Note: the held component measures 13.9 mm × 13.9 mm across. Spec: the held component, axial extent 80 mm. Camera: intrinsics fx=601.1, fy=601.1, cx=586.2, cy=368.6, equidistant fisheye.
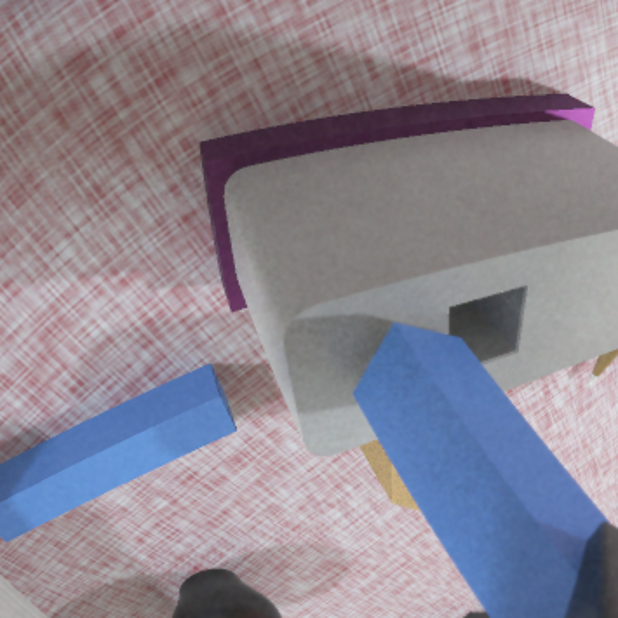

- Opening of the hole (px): (485,331)
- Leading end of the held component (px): (406,363)
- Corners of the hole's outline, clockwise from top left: (450,308), (525,287), (516,351), (447,375)
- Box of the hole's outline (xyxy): [447, 287, 525, 375]
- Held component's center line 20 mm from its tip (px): (468,454)
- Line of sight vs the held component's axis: 49°
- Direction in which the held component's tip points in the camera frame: [-0.59, -0.63, 0.50]
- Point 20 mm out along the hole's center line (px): (552,406)
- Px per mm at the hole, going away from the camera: 3.8
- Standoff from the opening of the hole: 2 mm
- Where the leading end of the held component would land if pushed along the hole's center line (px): (401,357)
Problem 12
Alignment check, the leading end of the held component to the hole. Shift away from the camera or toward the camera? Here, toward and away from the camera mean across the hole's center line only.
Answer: Away
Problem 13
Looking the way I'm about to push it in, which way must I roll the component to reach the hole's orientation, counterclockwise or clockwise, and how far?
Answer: Counterclockwise, 32°.
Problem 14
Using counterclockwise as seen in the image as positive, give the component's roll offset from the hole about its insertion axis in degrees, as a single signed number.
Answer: -32
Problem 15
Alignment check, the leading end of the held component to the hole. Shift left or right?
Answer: Right
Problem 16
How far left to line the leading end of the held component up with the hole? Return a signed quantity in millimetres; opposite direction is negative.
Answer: -14
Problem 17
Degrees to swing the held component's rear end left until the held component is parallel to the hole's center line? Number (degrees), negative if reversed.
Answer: -1
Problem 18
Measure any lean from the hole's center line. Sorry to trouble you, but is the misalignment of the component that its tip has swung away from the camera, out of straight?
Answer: No
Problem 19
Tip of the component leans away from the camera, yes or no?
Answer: No
